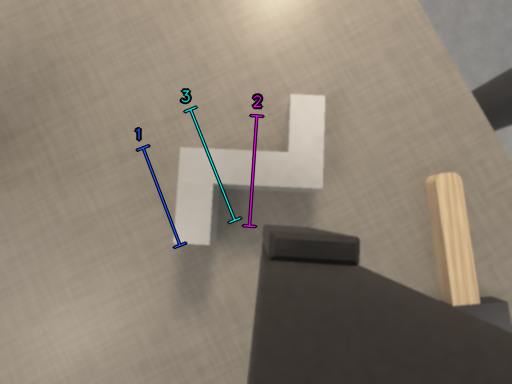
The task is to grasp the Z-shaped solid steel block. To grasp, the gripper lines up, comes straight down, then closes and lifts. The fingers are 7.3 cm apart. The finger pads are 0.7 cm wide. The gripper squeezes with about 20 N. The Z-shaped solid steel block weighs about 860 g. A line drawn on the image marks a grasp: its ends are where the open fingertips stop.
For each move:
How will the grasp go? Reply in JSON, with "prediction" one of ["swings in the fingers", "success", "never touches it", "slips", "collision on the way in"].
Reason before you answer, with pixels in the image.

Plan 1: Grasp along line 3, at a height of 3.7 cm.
Open fingertips: (190, 109) and (234, 220)
Way in: clear.
Between the pads: nothing. They close 0.7 cm short of it.
Answer: {"prediction": "never touches it"}
